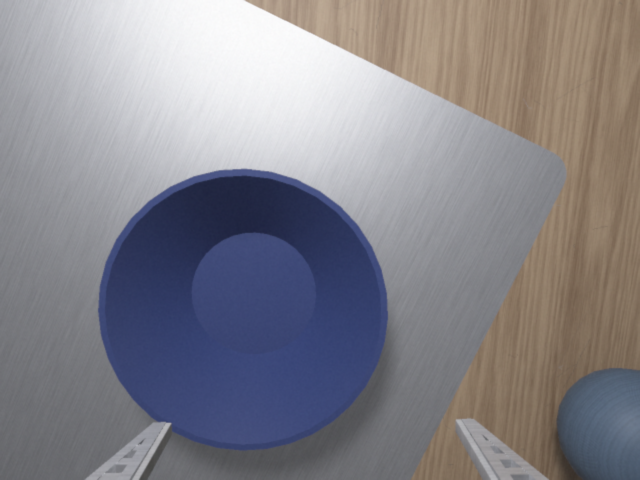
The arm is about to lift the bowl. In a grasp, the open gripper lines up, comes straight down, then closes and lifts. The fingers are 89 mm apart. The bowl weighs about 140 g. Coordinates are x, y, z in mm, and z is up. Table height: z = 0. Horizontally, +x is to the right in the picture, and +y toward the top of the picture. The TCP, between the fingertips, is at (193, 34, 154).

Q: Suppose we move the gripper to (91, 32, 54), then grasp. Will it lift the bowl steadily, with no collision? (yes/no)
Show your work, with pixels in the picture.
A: Open fingertips: (25, 335) and (200, 333)
Their height above the table: 54 mm
Way in: clear.
Between the pads: nothing. They close 5 mm short of it.
Answer: no
